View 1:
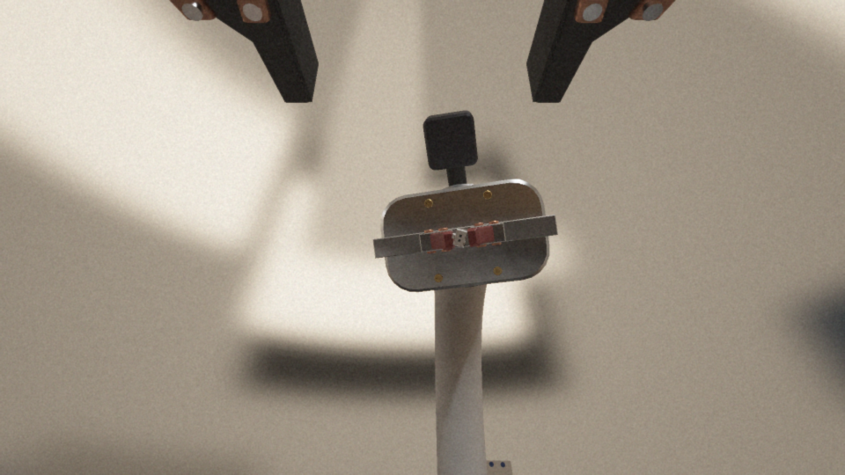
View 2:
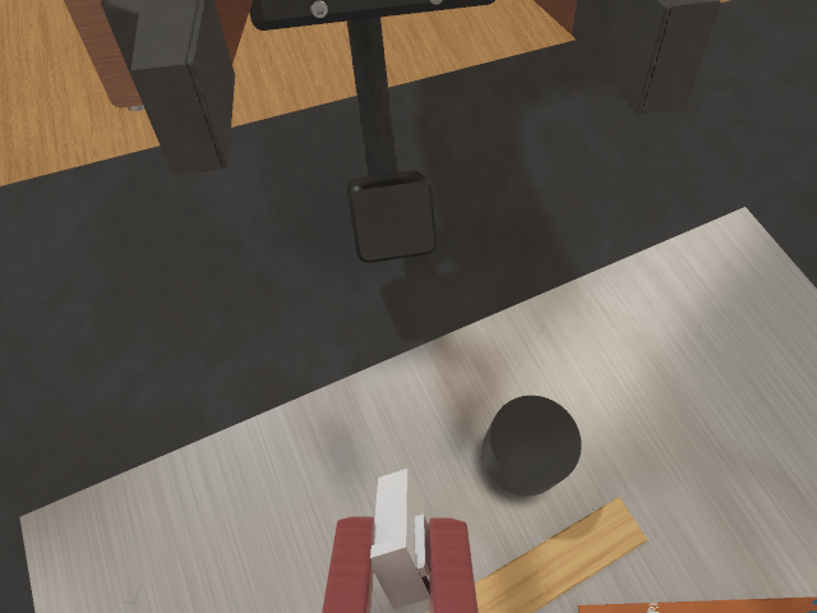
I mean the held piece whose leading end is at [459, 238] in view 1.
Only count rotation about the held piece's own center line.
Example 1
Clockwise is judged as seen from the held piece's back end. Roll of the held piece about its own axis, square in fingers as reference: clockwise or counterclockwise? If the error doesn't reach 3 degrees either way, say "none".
Counterclockwise

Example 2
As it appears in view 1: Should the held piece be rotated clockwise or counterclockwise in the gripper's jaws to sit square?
Counterclockwise

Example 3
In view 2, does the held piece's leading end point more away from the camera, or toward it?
Away
